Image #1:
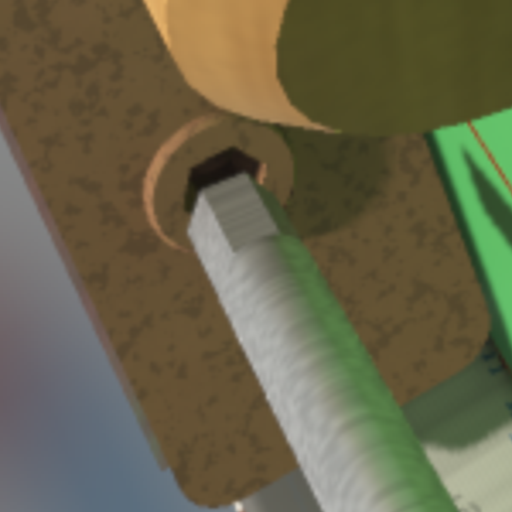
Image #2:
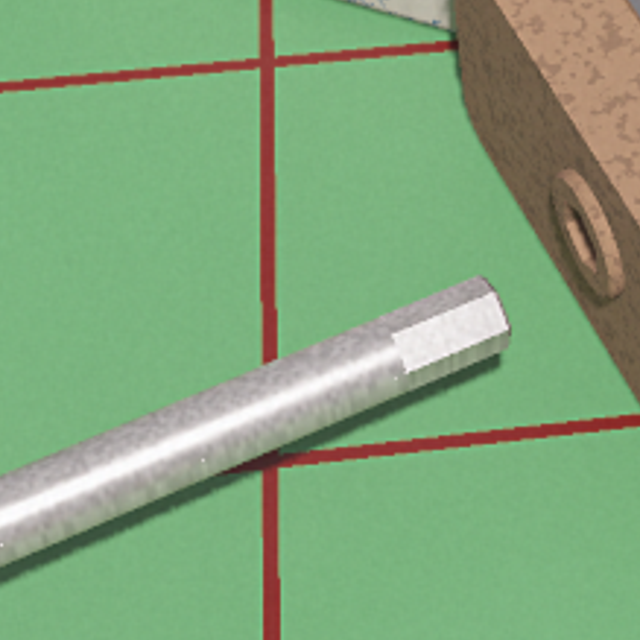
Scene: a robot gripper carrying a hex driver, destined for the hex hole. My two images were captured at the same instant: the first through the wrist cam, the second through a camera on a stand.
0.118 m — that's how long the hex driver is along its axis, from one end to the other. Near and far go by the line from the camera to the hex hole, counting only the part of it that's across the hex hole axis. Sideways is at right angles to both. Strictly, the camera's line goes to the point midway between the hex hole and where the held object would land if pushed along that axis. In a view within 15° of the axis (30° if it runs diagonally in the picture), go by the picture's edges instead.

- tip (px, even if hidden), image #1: (230, 211)
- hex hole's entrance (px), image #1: (224, 186)
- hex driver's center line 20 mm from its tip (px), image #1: (305, 352)
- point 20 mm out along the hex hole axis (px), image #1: (295, 312)
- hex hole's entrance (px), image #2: (580, 237)
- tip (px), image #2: (498, 309)
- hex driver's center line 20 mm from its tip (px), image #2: (284, 400)
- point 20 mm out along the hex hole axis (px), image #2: (376, 325)
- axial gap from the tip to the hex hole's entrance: 10.1 mm
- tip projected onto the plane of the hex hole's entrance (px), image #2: (600, 264)
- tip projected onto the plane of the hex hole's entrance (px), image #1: (197, 152)

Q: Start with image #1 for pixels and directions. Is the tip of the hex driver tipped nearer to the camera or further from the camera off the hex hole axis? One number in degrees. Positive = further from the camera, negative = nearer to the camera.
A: 0

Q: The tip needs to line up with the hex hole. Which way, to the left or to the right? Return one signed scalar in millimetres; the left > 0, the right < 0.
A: -0.5

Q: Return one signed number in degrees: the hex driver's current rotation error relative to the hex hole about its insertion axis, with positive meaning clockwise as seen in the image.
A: 7

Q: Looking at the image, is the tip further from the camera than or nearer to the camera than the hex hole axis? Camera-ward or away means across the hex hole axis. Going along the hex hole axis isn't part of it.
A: nearer

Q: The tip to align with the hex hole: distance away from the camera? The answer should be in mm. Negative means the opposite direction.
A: 4.3
